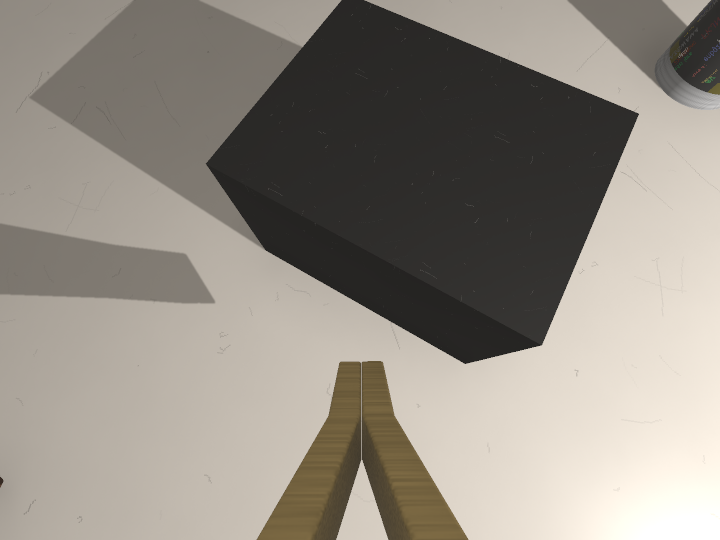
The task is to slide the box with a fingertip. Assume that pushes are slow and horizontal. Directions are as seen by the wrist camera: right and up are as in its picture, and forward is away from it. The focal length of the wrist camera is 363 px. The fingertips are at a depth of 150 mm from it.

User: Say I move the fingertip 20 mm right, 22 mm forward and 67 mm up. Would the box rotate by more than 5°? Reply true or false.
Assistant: false

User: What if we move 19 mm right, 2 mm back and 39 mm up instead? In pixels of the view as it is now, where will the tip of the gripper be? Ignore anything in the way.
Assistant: (408, 287)

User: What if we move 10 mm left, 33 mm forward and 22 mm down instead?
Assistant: (340, 406)

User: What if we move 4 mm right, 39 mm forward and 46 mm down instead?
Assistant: (369, 446)

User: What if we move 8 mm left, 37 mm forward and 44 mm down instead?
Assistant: (345, 446)

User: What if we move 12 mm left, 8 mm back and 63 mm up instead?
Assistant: (329, 229)

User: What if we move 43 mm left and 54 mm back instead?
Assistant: (197, 447)

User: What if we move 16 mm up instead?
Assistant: (361, 344)
